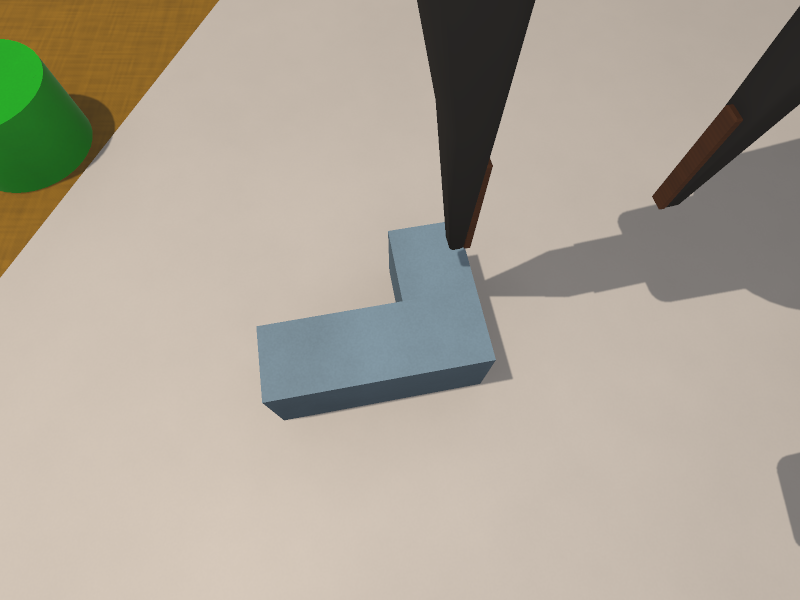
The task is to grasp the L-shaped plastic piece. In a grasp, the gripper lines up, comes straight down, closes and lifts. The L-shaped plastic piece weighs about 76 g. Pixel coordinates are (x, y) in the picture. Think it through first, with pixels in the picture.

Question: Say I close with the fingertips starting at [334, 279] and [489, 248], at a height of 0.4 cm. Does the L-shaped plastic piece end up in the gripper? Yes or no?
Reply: Way in: clear.
The fingers overlap it by 2.8 cm from their tips.
Width at the pads: 2.4 cm
Once gripped, the pads press on it head-on.
Weight: about 76 g
Center of mass: [391, 334], 3.7 cm horizontally from the middle of where it's gripped
The pads can hold that.
Answer: Yes
